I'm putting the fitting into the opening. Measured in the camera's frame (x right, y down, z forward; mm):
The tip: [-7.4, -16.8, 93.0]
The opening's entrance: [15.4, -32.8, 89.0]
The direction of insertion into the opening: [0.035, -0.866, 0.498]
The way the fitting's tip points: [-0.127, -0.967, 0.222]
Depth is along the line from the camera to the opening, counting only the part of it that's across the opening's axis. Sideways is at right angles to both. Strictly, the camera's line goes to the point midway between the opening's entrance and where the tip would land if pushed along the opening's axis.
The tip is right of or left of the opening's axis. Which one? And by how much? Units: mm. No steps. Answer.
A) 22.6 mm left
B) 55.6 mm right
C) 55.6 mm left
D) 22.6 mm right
A
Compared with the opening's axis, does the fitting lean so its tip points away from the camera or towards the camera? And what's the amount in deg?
Towards, 17.2°
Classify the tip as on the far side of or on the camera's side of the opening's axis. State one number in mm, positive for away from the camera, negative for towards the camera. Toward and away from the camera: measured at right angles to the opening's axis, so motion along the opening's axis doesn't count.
10.9
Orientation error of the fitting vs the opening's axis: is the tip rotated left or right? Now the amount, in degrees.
Left, 8.8°
